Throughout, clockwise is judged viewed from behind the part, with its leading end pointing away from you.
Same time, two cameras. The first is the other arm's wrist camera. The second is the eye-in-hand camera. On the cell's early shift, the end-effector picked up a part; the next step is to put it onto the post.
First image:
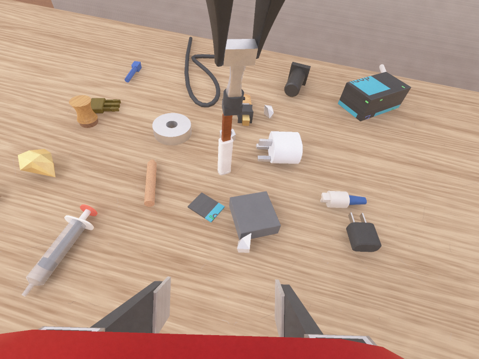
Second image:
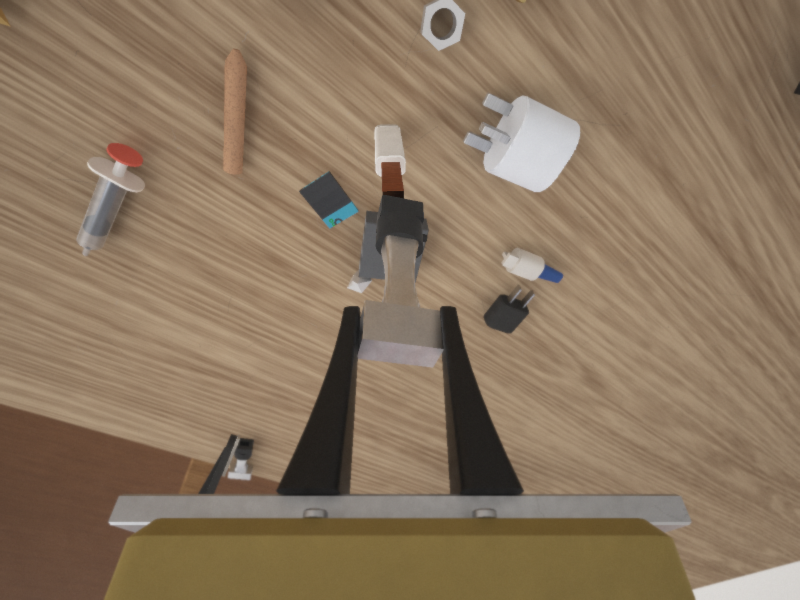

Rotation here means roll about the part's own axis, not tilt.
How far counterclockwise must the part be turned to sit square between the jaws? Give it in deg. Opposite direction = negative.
13
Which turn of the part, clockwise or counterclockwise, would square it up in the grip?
counterclockwise
